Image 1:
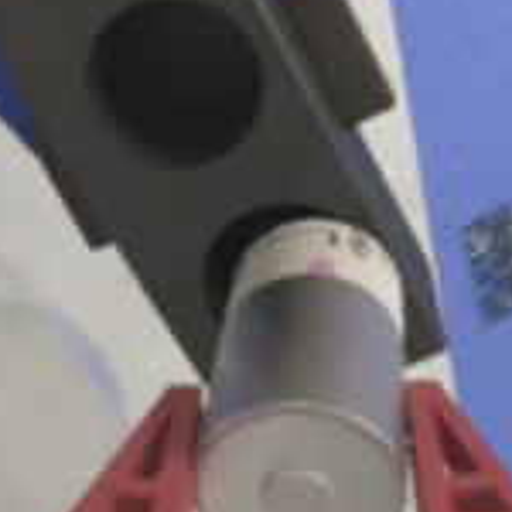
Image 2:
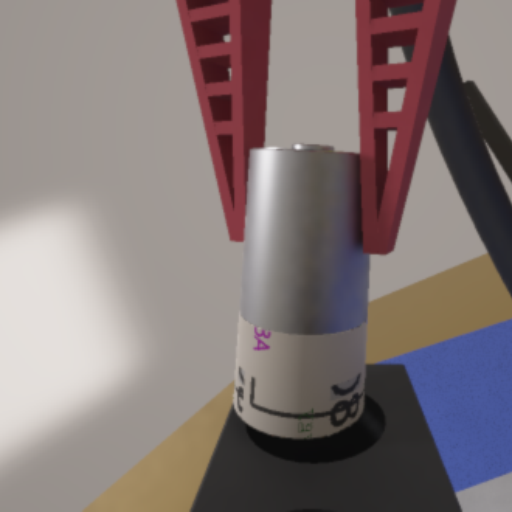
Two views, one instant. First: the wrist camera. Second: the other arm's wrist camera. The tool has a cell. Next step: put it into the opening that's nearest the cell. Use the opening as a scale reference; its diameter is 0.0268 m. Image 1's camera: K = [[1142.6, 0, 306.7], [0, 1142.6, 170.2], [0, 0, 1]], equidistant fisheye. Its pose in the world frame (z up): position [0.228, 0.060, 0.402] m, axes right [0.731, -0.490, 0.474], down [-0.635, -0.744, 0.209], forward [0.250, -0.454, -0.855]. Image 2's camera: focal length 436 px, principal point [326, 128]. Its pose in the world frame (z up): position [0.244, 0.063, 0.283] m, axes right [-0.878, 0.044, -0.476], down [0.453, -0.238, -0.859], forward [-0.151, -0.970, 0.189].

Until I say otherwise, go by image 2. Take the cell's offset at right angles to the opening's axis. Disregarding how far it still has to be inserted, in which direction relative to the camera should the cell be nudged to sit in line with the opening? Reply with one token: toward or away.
toward
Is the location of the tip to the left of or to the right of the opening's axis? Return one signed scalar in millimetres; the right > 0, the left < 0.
-3.3
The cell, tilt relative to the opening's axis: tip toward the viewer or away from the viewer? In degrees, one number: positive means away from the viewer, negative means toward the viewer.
+1
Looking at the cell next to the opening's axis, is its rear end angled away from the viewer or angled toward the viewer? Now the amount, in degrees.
toward, 1°
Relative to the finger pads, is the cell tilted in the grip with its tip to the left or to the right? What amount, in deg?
left, 3°
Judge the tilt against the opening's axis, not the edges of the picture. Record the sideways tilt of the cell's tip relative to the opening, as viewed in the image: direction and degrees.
Left, 3°
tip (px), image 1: [317, 295]
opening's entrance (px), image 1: [286, 281]
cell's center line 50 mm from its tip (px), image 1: [298, 495]
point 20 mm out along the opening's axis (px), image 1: [284, 346]
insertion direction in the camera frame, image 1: [0.00, -0.37, 0.93]
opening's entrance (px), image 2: [315, 416]
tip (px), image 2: [299, 399]
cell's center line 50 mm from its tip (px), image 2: [312, 151]
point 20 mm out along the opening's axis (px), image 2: [316, 309]
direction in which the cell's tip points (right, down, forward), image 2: [-0.05, 1.00, -0.08]
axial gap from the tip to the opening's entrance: 1.3 mm
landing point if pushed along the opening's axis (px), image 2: [299, 406]
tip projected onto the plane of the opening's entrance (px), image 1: [317, 291]
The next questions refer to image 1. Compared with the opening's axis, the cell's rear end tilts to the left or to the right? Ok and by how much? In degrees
left, 3°
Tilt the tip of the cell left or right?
Left
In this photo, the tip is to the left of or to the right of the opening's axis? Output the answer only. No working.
right
